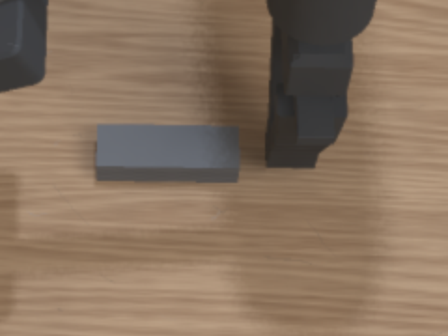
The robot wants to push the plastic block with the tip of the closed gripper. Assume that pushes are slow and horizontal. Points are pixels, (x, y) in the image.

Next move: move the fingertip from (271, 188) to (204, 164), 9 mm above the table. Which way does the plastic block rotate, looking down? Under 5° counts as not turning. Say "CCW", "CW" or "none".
none

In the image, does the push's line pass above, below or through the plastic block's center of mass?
Through it

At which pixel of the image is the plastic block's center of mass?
(167, 153)
